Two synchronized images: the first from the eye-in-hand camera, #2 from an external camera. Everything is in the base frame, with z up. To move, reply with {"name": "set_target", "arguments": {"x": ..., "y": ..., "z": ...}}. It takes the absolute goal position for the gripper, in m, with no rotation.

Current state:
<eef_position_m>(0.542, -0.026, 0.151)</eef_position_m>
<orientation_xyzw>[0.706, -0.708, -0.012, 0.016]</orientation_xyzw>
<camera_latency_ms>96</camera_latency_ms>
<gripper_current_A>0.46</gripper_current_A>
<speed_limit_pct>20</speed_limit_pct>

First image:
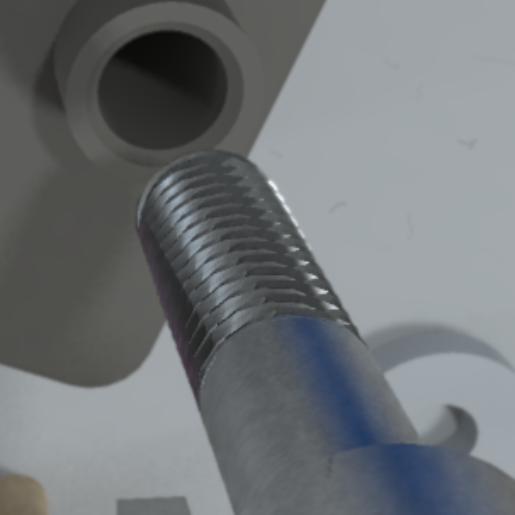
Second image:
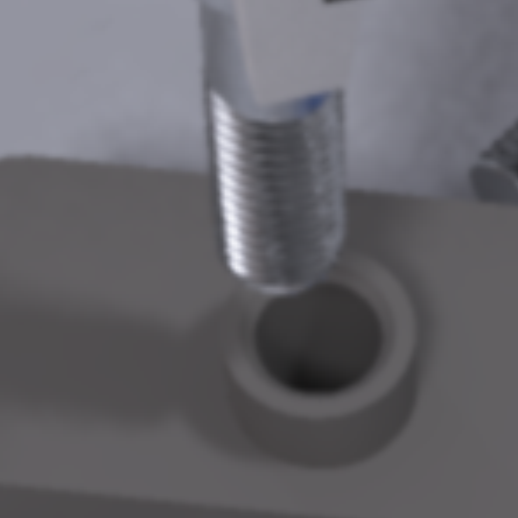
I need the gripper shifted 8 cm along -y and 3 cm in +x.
{"name": "set_target", "arguments": {"x": 0.572, "y": -0.106, "z": 0.151}}
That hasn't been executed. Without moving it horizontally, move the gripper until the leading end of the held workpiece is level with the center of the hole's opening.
{"name": "set_target", "arguments": {"x": 0.542, "y": -0.026, "z": 0.127}}
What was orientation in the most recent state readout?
[0.706, -0.708, -0.012, 0.016]
